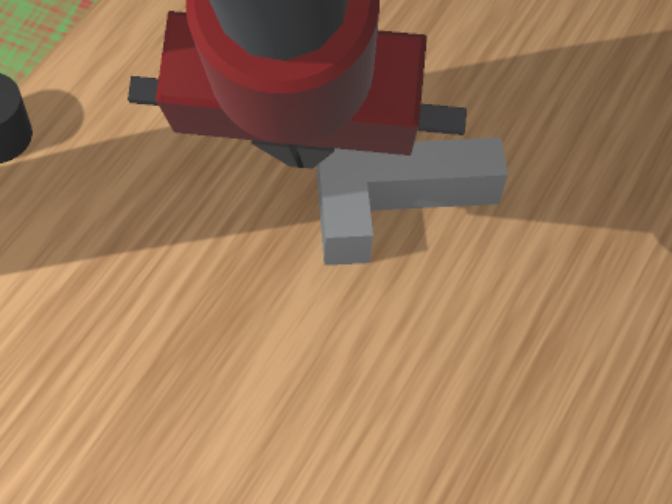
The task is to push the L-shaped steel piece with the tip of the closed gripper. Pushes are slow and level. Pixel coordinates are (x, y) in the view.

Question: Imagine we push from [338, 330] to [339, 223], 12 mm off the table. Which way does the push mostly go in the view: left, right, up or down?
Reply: up

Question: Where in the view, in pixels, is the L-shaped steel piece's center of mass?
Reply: [394, 187]

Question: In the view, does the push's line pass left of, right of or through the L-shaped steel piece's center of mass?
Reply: Left of it

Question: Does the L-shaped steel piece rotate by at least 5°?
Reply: Yes
